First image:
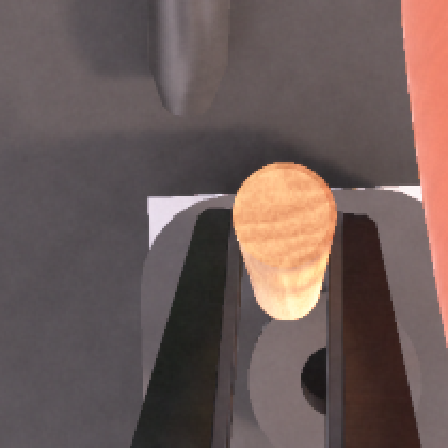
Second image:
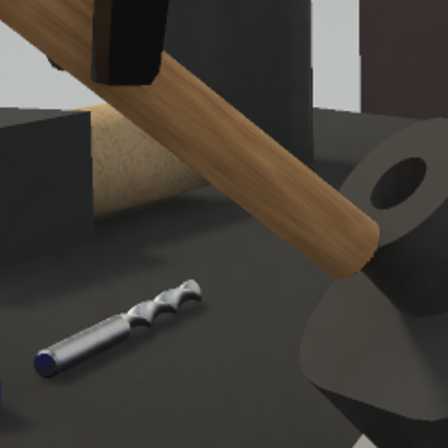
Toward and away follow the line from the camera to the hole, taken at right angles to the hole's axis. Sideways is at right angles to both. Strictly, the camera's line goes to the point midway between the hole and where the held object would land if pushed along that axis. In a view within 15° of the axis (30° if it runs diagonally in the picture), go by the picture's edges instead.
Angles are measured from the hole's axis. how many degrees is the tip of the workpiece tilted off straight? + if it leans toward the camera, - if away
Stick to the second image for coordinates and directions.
-1.9°

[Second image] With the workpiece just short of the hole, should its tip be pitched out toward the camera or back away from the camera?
Out toward the camera

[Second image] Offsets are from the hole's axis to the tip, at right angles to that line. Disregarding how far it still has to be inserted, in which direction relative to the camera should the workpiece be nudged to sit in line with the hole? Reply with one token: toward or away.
away

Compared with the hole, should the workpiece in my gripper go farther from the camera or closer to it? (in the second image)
It should go farther from the camera.

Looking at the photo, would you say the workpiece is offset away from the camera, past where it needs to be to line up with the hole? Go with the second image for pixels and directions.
No

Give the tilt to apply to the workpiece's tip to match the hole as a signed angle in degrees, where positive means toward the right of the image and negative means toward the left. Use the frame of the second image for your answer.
-6.9°

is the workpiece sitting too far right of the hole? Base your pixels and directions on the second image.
no

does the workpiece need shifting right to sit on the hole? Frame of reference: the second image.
yes
